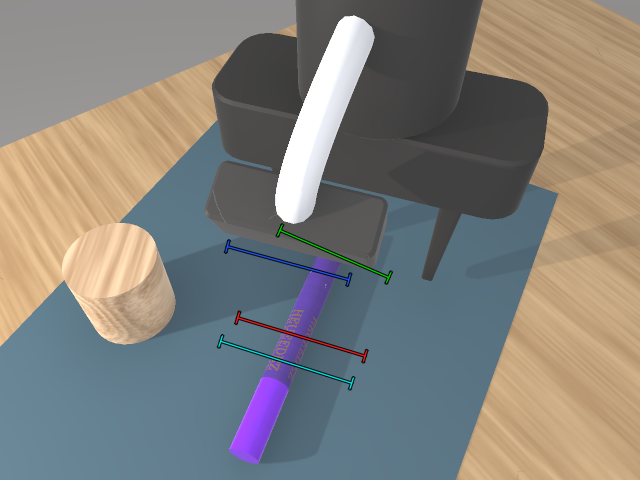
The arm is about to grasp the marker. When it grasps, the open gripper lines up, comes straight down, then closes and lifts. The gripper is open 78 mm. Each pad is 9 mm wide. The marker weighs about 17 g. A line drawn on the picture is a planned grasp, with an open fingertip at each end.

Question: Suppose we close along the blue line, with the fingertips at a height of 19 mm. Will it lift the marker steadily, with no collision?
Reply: No.

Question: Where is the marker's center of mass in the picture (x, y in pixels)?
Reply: (294, 338)
